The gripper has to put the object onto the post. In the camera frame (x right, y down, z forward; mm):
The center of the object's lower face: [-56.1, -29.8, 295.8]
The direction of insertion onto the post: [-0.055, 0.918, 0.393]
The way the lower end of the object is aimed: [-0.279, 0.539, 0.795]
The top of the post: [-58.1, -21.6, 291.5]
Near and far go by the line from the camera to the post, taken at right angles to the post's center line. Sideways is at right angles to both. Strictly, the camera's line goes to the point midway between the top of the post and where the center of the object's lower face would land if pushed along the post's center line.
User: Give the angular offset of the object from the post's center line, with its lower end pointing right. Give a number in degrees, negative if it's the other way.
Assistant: -8
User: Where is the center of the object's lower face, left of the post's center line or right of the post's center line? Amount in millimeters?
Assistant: 2.9 mm right
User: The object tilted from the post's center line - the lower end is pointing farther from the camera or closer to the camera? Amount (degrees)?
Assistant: 34° farther
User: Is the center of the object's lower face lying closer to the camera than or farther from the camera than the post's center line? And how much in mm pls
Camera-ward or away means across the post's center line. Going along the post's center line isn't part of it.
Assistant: 6.8 mm farther
